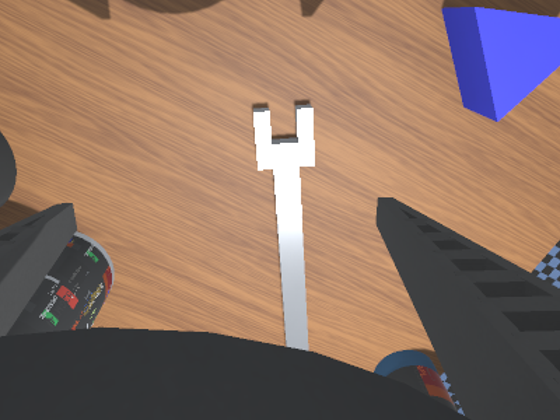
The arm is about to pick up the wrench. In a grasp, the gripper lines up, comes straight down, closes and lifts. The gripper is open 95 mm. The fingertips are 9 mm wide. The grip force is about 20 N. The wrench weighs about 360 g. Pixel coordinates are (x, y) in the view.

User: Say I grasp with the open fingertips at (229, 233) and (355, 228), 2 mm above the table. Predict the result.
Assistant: It's held firmly, and lifts cleanly.
